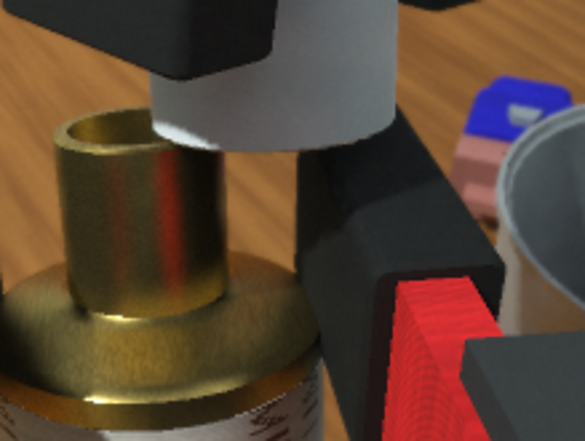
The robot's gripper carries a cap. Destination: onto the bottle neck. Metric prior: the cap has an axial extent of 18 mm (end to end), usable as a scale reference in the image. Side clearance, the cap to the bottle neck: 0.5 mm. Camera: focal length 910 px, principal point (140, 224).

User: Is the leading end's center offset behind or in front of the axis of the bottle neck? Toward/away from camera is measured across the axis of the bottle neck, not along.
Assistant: In front
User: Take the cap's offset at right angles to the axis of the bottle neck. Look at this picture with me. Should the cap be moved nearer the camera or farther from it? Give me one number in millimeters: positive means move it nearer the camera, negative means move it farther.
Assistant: -5 mm
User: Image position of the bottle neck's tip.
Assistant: (137, 125)
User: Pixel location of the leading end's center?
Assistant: (271, 119)
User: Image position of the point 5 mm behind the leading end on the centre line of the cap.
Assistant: (270, 67)
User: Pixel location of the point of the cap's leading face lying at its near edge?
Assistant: (282, 153)
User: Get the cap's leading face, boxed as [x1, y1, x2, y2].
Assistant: [153, 92, 393, 153]
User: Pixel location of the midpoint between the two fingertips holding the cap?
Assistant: (265, 3)
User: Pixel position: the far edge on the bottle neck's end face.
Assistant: (141, 105)
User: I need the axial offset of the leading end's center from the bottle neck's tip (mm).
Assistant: 1 mm
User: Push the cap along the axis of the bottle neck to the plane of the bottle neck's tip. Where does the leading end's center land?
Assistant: (271, 131)
